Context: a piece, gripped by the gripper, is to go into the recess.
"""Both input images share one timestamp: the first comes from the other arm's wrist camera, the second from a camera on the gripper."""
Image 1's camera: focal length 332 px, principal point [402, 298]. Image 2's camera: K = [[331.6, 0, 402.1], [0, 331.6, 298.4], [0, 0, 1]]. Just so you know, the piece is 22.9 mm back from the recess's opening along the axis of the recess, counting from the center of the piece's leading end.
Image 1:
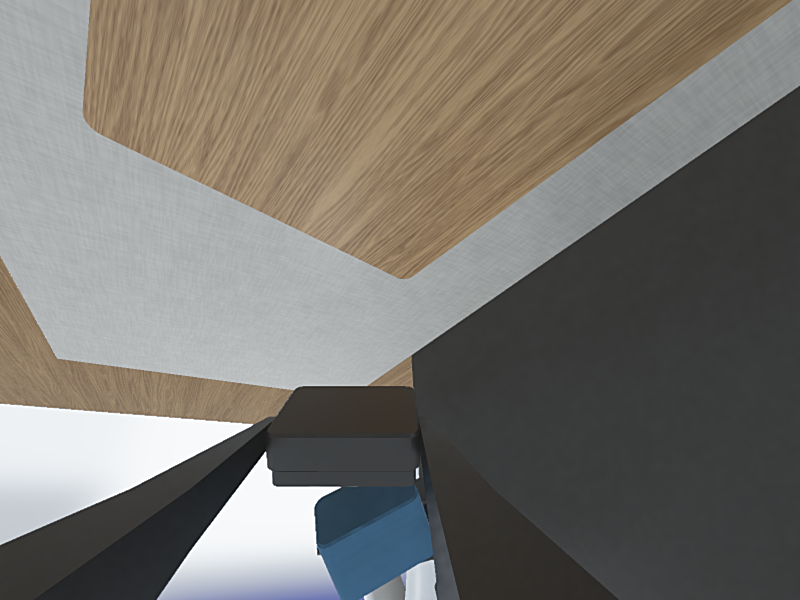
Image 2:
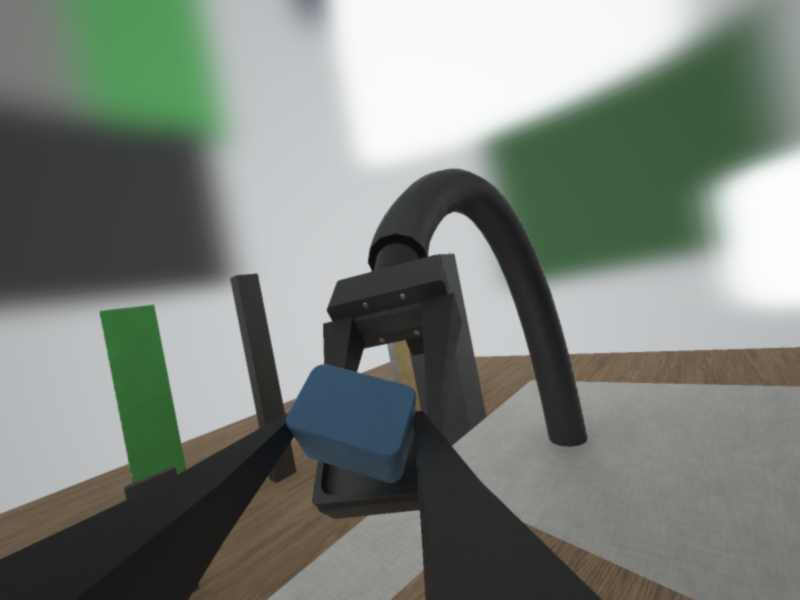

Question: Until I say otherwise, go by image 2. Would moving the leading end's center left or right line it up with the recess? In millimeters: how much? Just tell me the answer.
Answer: 6 mm left
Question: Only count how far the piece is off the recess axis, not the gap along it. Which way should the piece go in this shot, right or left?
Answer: It should go left.
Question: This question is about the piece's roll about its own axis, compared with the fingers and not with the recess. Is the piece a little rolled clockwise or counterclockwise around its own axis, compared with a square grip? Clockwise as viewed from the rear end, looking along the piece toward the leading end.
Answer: clockwise
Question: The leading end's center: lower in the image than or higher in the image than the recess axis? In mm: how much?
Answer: 0 mm
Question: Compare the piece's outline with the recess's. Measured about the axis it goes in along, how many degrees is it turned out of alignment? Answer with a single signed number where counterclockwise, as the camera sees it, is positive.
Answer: -17 degrees
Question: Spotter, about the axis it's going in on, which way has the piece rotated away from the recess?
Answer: Clockwise
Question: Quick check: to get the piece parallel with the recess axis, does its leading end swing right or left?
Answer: right
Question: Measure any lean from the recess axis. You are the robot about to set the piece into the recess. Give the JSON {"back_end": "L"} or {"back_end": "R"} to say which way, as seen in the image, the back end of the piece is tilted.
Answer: {"back_end": "R"}
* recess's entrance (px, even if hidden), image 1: [350, 454]
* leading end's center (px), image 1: [363, 497]
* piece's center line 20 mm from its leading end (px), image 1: [376, 530]
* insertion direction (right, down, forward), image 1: [0.01, -0.98, -0.18]
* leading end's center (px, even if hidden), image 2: [360, 436]
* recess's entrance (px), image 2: [367, 455]
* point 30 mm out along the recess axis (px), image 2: [343, 432]
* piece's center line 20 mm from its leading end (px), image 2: [356, 419]
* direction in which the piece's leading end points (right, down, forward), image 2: [0.01, 0.69, 0.73]
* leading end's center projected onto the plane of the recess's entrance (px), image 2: [377, 453]
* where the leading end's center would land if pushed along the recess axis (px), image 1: [363, 454]
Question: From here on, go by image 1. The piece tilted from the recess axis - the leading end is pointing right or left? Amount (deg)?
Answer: 17° left
